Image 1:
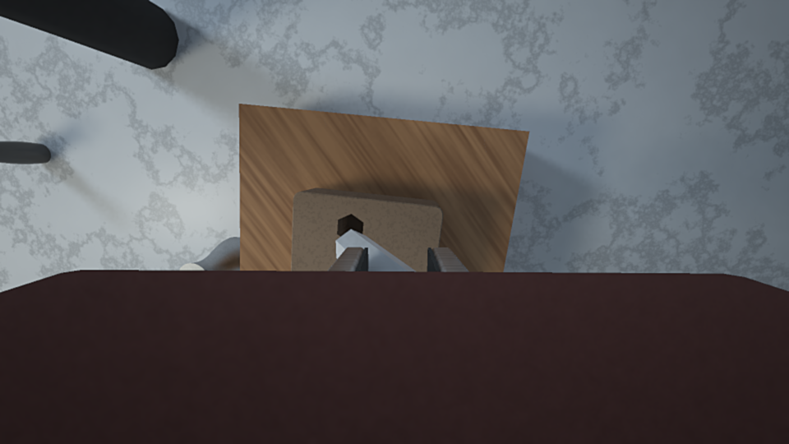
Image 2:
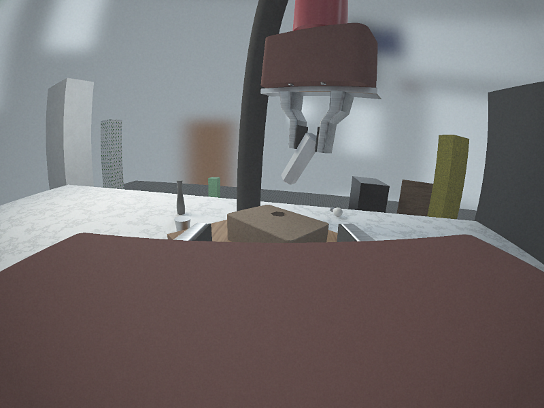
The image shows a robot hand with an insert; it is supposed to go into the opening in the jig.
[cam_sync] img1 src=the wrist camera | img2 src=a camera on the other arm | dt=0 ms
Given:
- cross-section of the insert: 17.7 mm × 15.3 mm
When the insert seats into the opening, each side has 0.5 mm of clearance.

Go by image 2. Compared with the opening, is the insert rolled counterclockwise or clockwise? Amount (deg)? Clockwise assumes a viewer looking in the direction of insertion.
Counterclockwise, 6 degrees

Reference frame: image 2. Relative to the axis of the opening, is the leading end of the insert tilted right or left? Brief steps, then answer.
Leading end at (287, 179)
50 mm back along its center line: (311, 142)
If it were straight, that would be at (290, 132)
The difference has a component of 20.0 px right
At about 1.0 px/mm, that's 20.0 / 1.0 = 20.0 mm
Its rear end leans asin(20.0 / 50) = 24° that way, so its leading end points left
Final answer: Left

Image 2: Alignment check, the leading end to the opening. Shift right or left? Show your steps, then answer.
Leading end at (287, 179), opening at (278, 214)
Gap along the axis ≈ 40.2 mm
Pushed straight in, it lands at (285, 215)
Its miss has a component of 6.6 px right
Scale that way ≈ 0.89 px/mm
Offset = 6.6 / 0.89 = 7.4 mm
Final answer: Left

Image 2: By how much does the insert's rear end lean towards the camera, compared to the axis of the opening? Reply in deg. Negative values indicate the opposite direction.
25

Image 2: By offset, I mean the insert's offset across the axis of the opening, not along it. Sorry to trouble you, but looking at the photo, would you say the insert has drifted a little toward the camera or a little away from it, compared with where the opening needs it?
toward
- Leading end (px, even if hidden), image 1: (350, 246)
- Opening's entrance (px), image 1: (350, 228)
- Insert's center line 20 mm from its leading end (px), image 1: (367, 260)
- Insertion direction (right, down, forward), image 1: [0.06, -0.19, 0.98]
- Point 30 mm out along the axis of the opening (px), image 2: (280, 188)
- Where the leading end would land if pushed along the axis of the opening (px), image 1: (364, 228)

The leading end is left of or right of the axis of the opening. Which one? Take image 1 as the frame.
Right

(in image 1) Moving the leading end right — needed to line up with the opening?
No
